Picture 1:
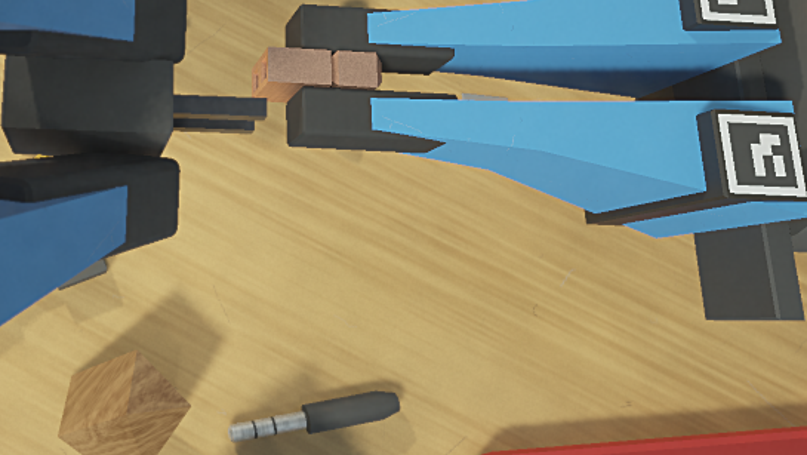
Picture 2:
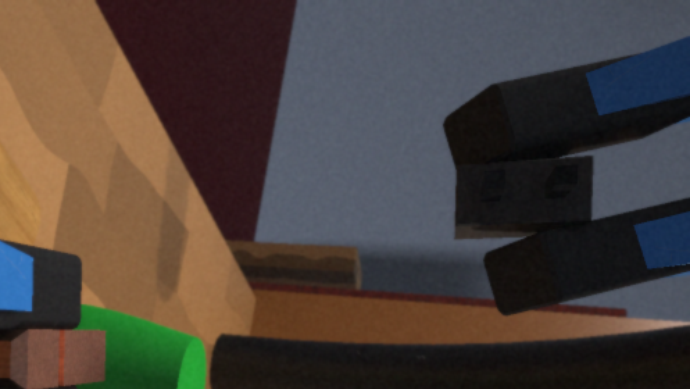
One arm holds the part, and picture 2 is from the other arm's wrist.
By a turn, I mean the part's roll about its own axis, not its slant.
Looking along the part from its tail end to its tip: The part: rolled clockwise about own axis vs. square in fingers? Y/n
No

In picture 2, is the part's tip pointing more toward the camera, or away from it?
Toward

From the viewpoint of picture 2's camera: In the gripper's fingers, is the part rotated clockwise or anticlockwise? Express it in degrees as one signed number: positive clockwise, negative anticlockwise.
16
